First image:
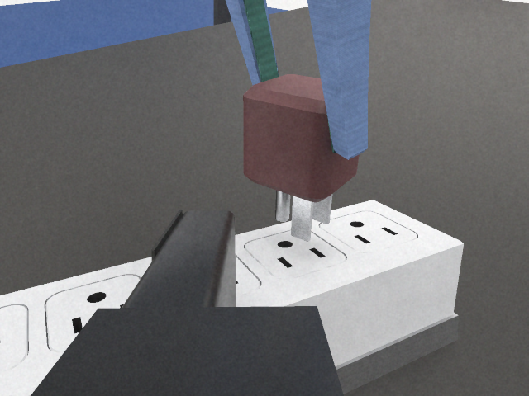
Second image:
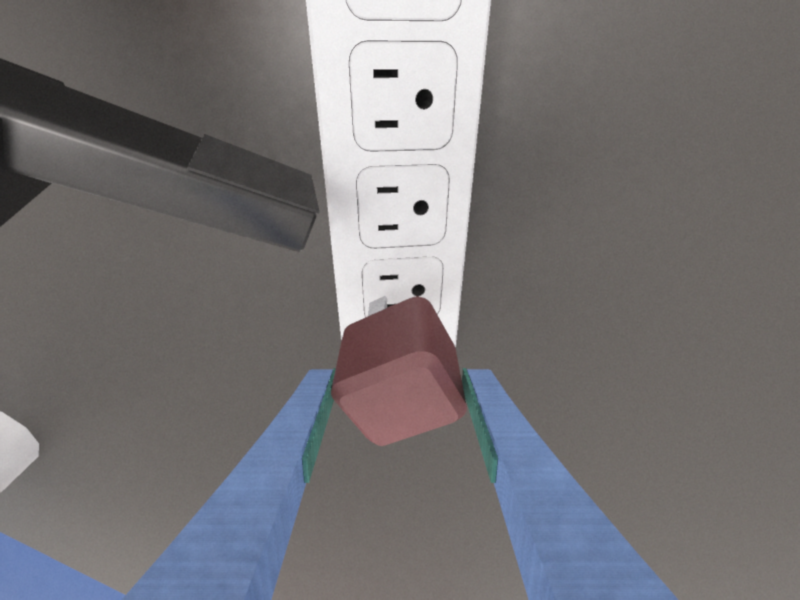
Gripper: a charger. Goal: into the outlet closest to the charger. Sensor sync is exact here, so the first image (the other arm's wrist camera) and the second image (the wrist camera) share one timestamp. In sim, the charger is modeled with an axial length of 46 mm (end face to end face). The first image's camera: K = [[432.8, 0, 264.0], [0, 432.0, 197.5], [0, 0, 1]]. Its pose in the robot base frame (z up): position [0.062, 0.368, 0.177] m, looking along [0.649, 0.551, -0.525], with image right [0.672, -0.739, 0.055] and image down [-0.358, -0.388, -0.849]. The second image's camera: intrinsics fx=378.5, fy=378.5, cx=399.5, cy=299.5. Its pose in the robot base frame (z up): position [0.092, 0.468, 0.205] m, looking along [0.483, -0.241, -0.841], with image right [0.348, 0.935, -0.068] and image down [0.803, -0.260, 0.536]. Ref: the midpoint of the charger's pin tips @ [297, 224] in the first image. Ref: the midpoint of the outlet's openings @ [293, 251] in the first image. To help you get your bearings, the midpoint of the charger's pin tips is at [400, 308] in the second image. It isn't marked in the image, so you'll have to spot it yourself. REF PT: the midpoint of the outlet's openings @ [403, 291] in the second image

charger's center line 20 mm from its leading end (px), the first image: [300, 169]
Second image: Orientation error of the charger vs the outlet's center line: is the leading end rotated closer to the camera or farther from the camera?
farther
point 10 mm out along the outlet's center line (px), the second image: [406, 305]
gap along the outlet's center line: 11 mm
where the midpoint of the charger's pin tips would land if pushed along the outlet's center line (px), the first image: [297, 254]
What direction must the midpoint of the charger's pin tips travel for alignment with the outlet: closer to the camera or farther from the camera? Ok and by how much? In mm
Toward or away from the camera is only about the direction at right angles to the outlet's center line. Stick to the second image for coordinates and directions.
1 mm farther
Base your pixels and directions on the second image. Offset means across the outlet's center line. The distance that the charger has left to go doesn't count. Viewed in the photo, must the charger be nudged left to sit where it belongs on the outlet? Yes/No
No
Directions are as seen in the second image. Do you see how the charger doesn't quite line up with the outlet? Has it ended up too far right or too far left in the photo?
It's ended up too far left.
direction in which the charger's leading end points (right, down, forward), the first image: [-0.02, 0.88, 0.48]
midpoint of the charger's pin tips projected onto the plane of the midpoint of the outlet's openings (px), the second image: [396, 291]
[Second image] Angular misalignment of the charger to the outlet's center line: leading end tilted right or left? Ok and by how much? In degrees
7.3 degrees right
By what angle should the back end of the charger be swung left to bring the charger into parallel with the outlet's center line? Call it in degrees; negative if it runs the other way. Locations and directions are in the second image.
-7.3
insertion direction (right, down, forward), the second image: [-0.13, -0.53, 0.84]
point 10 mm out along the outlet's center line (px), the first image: [293, 224]
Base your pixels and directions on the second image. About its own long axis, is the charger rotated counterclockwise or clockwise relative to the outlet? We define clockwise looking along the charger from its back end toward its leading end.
counterclockwise
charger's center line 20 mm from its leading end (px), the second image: [400, 344]
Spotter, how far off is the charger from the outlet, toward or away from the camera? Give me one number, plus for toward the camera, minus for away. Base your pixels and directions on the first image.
+2 mm
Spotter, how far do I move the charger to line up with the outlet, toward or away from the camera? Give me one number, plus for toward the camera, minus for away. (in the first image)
-2 mm
